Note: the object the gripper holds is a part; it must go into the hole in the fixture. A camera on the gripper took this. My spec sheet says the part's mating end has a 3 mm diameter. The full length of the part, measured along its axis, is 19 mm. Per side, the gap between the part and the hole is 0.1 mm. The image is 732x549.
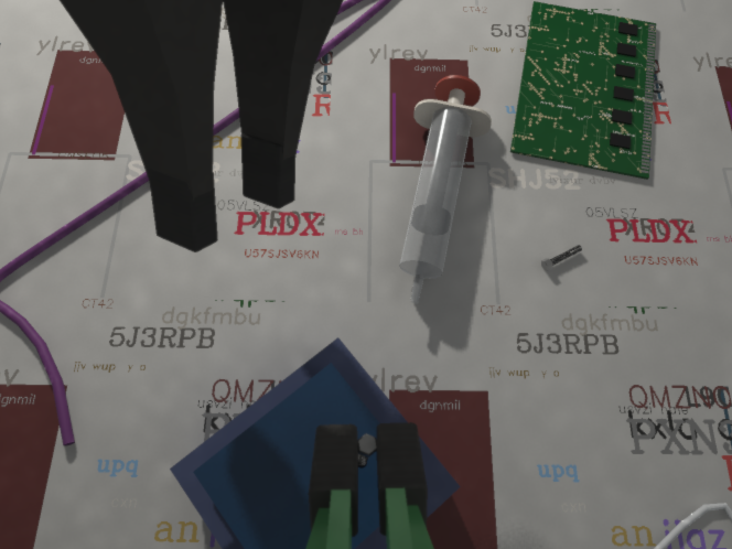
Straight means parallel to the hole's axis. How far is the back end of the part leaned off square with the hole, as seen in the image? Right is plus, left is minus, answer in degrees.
5°

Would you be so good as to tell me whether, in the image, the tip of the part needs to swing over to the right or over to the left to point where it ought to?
It needs to swing 5° over to the right.

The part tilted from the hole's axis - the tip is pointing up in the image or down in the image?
down

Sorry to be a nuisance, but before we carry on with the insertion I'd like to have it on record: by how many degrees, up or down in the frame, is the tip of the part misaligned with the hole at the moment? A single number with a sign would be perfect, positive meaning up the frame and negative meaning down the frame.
-9°
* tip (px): (361, 460)
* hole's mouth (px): (361, 462)
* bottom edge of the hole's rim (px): (361, 468)
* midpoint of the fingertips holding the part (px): (367, 445)
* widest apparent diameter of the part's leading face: 11 px
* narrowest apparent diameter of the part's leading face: 11 px
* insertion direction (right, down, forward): [-0.02, 0.35, 0.94]
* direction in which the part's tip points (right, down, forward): [-0.10, 0.50, 0.86]
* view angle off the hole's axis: 2°
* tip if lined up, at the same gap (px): (361, 460)
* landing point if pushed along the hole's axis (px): (361, 462)
